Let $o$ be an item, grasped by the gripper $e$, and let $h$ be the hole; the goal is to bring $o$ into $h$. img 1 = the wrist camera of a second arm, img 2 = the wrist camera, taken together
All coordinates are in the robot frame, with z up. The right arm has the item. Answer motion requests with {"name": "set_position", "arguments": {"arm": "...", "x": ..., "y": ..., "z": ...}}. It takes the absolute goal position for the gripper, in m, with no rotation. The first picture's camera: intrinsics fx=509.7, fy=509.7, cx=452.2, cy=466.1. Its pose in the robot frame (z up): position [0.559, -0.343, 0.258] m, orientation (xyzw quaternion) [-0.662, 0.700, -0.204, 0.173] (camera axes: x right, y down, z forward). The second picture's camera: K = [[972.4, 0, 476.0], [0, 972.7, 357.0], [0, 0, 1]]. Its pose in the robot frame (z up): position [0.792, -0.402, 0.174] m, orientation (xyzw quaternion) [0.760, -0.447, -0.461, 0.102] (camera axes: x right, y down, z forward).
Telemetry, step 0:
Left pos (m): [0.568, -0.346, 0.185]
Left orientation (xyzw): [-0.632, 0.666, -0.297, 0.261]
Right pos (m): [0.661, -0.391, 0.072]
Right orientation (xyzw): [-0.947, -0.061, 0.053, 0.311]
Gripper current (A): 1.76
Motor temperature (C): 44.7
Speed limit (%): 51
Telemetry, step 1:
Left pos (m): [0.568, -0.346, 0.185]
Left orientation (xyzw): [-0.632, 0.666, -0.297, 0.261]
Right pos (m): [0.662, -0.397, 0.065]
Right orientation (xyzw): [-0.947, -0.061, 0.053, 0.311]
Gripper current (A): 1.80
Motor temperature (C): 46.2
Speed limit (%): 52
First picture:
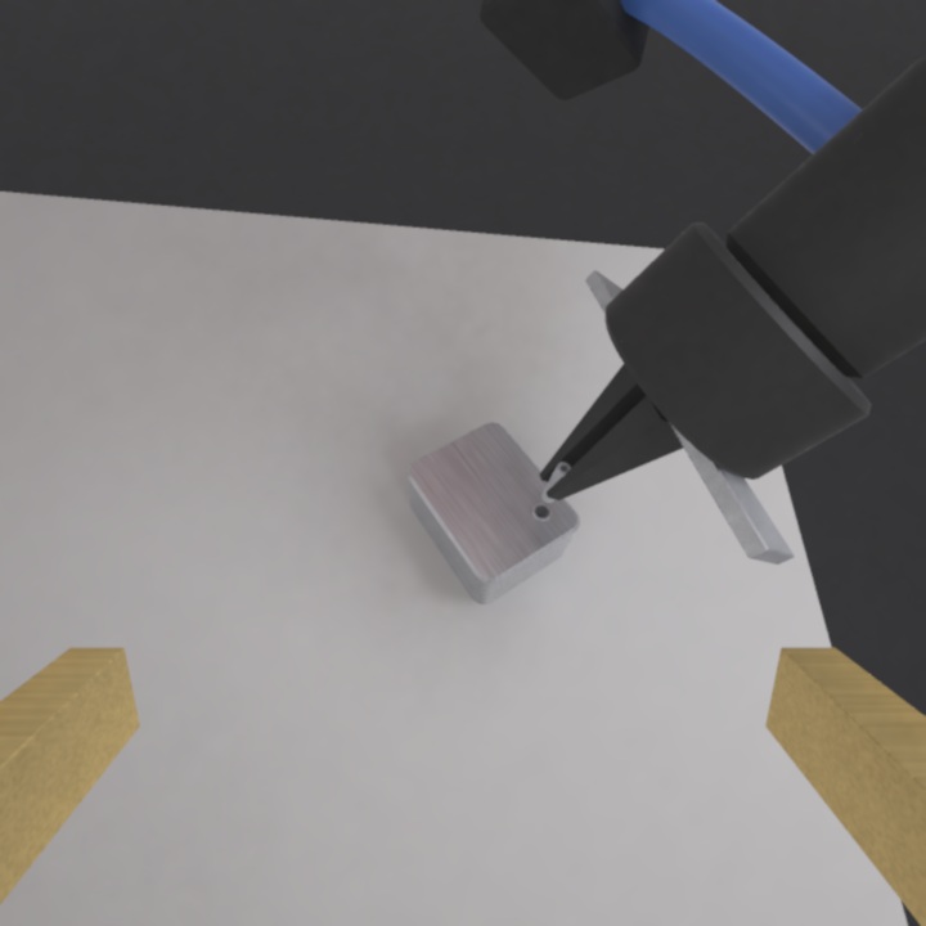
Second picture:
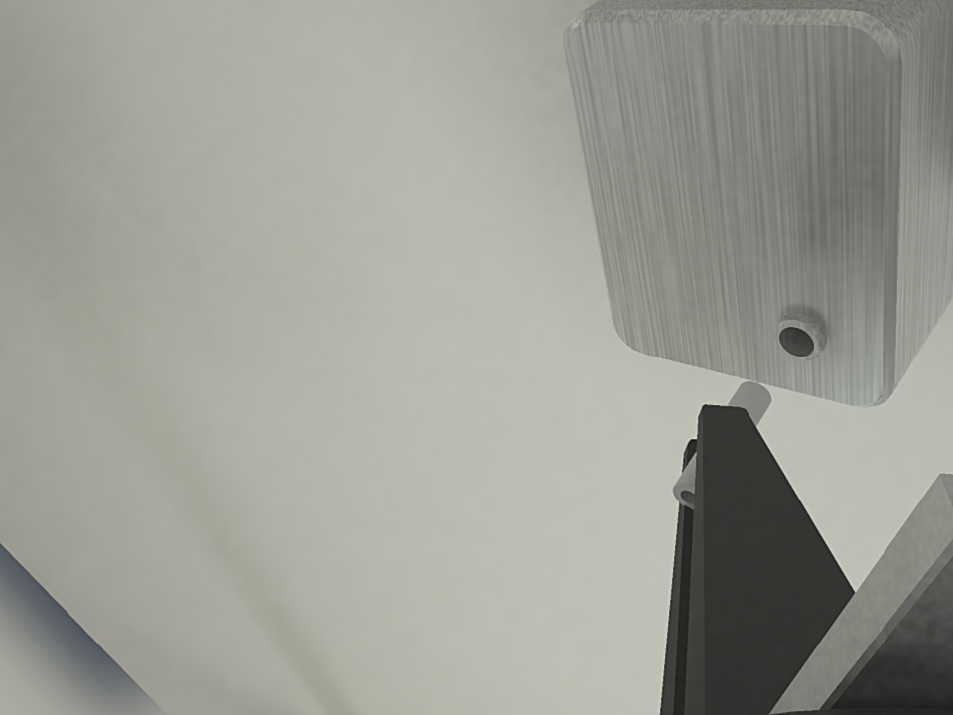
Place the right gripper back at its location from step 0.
{"name": "set_position", "arguments": {"arm": "right", "x": 0.661, "y": -0.391, "z": 0.072}}
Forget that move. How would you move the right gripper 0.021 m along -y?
{"name": "set_position", "arguments": {"arm": "right", "x": 0.662, "y": -0.418, "z": 0.065}}
